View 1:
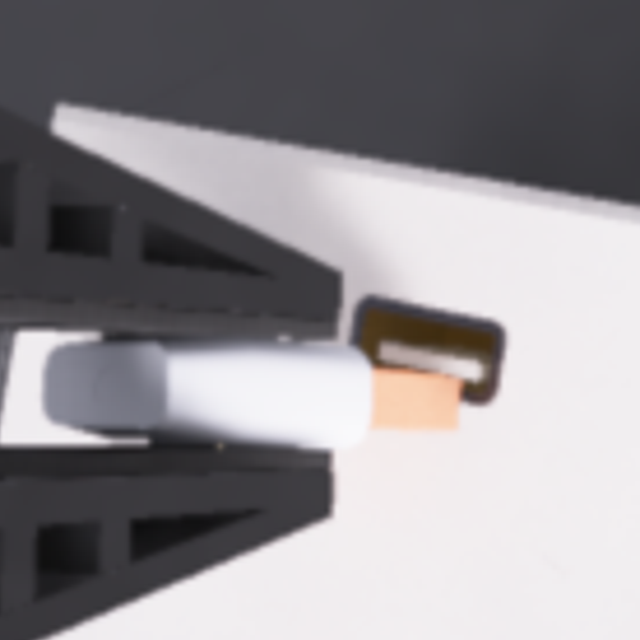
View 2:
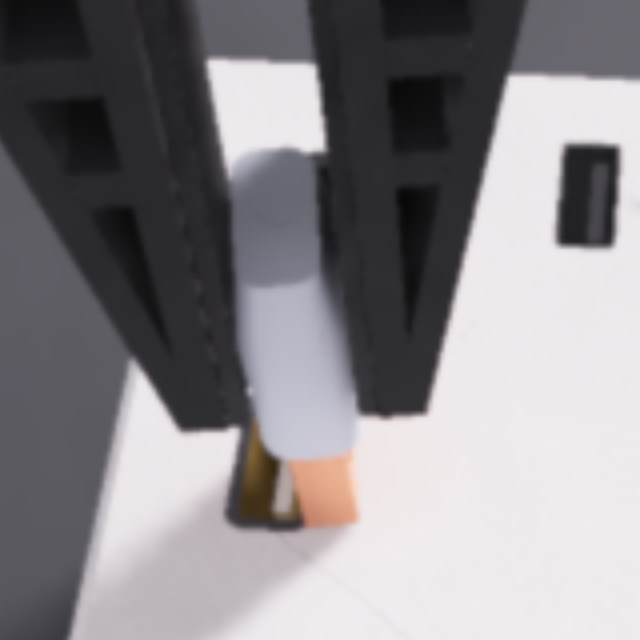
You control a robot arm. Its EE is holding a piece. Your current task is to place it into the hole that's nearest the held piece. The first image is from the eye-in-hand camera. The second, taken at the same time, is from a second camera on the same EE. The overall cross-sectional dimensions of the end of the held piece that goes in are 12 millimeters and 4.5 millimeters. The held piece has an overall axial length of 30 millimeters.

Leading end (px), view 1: [401, 403]
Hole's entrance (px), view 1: [425, 350]
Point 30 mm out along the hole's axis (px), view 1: [170, 335]
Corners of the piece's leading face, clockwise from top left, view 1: [344, 374], [462, 376], [460, 432], [341, 429]
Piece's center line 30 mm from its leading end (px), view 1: [107, 385]
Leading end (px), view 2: [328, 464]
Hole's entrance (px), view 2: [277, 458]
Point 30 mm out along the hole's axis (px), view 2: [224, 180]
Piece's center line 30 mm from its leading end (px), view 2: [275, 218]
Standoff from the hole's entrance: 1 mm
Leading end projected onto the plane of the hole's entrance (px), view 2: [329, 470]
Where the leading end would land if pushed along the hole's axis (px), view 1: [406, 403]

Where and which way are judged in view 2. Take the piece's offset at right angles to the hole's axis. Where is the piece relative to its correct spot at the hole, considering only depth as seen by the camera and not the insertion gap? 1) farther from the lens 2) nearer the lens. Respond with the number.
2

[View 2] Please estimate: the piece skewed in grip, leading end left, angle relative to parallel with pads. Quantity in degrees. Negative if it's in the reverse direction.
-2

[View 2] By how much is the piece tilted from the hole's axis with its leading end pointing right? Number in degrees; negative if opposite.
2

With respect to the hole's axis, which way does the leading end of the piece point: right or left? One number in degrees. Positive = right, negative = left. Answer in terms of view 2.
2

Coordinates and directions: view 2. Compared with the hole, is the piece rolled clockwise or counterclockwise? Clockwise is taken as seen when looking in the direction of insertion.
Counterclockwise

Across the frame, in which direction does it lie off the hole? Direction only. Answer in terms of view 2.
right

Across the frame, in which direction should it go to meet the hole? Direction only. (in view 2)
left

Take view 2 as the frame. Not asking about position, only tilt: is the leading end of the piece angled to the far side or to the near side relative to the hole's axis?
Far side

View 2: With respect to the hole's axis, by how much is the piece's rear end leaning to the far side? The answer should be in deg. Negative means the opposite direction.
-5

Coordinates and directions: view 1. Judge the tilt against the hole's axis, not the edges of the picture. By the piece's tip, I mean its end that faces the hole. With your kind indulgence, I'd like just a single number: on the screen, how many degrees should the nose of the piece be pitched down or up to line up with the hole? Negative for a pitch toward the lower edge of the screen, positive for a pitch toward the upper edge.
+2°

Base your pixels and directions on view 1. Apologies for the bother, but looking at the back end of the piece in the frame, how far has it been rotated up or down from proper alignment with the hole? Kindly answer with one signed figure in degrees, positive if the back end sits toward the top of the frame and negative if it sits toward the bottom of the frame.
+2°
